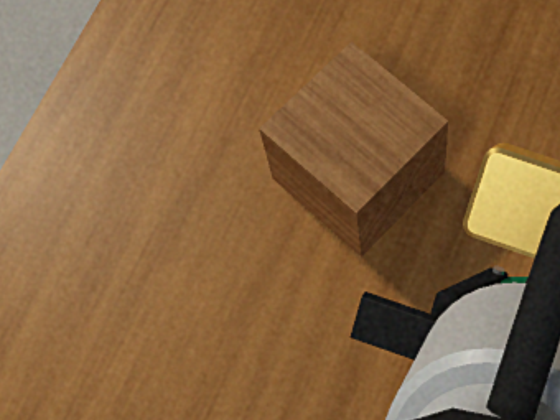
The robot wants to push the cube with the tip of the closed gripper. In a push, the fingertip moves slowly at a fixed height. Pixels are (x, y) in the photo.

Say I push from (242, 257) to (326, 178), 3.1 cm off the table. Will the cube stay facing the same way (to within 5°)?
Yes
